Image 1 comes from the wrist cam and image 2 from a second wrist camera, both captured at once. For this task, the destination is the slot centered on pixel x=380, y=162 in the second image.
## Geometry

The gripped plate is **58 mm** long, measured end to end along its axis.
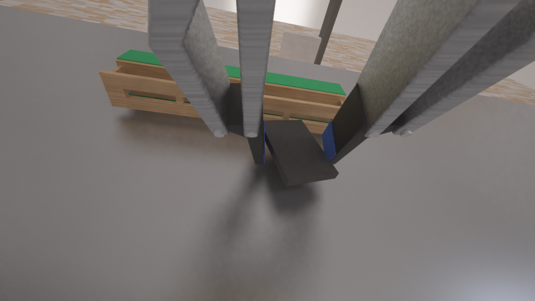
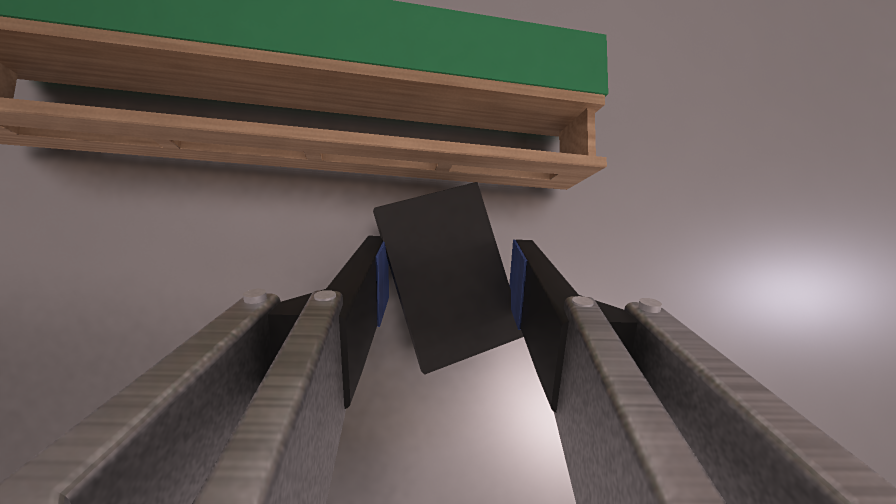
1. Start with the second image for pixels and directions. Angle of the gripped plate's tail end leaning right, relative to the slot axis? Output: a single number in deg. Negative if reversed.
18.9
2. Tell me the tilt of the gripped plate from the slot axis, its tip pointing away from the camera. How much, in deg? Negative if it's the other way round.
-3.6
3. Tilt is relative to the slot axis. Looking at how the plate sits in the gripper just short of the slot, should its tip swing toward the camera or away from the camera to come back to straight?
Its tip should swing 3.6° away from the camera.
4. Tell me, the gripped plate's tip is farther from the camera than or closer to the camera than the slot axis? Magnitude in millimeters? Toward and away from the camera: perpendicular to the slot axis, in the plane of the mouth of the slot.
farther, 1.4 mm
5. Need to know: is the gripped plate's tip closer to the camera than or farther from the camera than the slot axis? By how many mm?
farther, 1.4 mm
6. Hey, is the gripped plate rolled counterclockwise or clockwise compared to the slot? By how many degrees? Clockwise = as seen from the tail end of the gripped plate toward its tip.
clockwise, 3.4 degrees
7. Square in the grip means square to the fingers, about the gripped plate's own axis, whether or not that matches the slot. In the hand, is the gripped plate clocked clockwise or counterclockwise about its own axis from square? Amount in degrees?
clockwise, 13.7 degrees
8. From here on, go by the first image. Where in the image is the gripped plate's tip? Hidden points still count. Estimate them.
(280, 122)
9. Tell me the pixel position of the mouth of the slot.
(261, 112)
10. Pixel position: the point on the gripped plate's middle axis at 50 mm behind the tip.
(307, 169)
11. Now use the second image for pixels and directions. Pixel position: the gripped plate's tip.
(425, 195)
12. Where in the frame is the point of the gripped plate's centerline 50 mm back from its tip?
(466, 330)
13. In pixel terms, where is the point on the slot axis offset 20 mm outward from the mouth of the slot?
(377, 217)
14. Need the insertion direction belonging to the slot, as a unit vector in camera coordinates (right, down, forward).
[0.02, -0.99, 0.13]
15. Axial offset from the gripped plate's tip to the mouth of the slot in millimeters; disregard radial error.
10.9 mm
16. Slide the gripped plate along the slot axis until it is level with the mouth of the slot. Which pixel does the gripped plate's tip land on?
(426, 166)
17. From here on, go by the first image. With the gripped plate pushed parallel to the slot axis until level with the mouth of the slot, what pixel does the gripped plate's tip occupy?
(279, 115)
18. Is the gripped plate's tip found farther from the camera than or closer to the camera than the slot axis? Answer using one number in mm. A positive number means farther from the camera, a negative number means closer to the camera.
3.8
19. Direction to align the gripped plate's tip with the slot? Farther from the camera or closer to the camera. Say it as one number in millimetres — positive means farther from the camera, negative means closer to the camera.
-3.8
